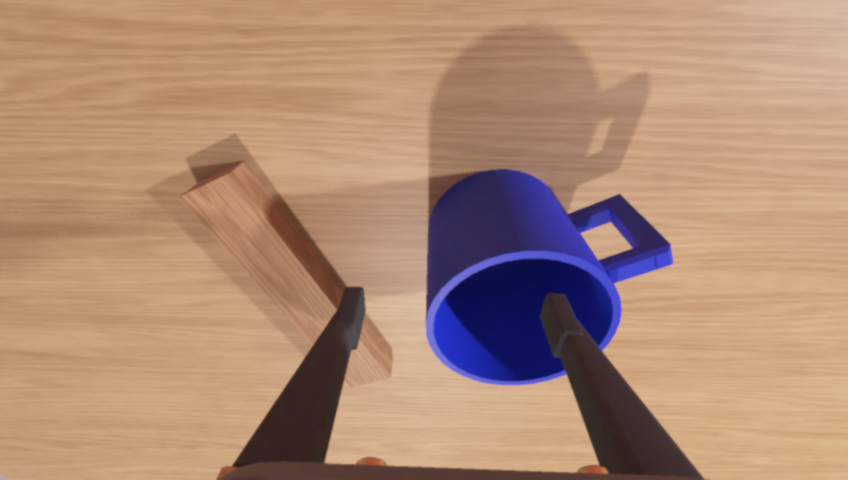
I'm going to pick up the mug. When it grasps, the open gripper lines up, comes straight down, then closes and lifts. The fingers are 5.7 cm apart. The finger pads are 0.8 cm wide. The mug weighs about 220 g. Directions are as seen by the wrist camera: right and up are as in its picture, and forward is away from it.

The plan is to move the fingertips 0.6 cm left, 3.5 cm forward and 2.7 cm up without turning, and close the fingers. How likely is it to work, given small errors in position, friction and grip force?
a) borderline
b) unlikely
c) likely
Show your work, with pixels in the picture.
Open fingertips: [363, 221] and [499, 226]
Their height above the table: 6.5 cm
Way in: a finger hits the mug at [505, 257].
Answer: b
